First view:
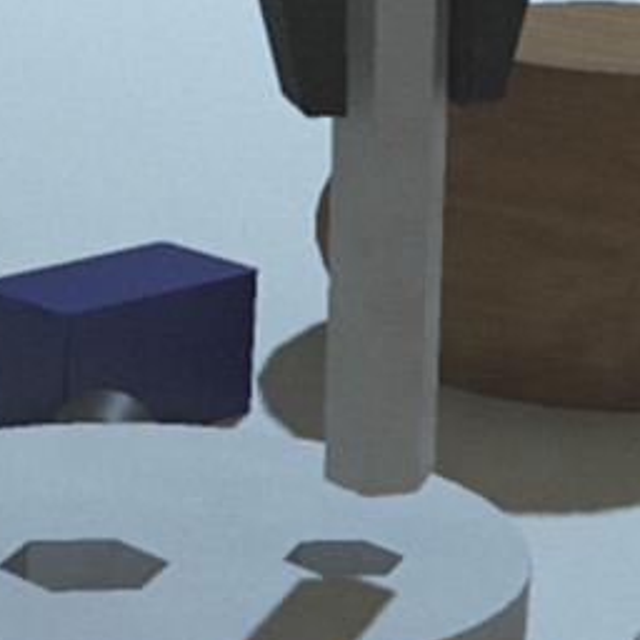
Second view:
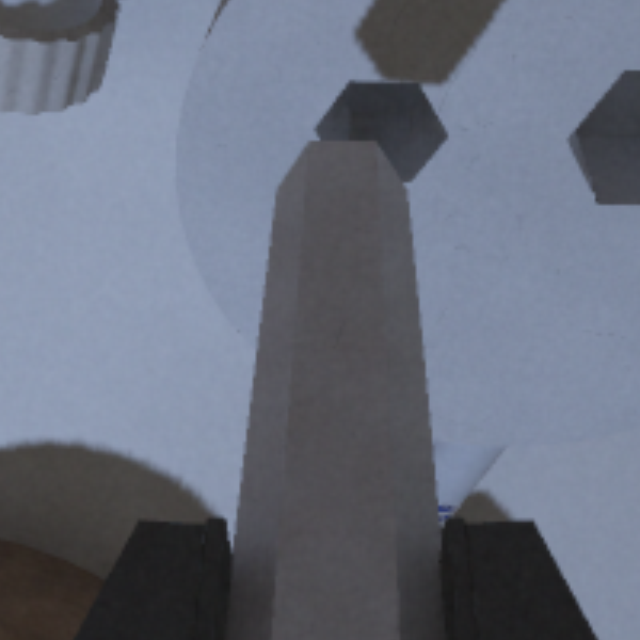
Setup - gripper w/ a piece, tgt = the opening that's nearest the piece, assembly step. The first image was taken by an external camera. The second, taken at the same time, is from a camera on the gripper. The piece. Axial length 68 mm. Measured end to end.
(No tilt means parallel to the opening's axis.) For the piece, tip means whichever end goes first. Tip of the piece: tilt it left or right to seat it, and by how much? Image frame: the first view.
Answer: Left by 1.8°
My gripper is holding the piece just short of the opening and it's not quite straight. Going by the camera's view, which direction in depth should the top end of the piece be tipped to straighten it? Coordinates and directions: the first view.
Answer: Away from the camera
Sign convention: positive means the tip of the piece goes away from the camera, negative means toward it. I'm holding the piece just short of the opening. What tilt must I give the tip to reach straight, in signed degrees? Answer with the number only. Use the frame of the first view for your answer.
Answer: -3.9
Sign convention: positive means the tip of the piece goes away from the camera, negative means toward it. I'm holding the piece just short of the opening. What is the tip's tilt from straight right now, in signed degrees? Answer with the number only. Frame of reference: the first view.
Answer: 3.9
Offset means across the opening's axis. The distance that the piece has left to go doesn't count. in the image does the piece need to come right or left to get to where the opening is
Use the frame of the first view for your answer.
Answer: left
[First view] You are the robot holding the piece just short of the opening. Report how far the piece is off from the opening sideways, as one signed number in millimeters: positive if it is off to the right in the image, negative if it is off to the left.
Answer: +4 mm
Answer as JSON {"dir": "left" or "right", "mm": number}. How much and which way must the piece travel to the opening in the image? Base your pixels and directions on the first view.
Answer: {"dir": "left", "mm": 4}
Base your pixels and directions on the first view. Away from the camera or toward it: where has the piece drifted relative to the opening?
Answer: Away from it
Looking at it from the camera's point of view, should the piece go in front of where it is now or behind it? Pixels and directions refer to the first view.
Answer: front
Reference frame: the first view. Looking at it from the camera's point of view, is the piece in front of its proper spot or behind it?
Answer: behind
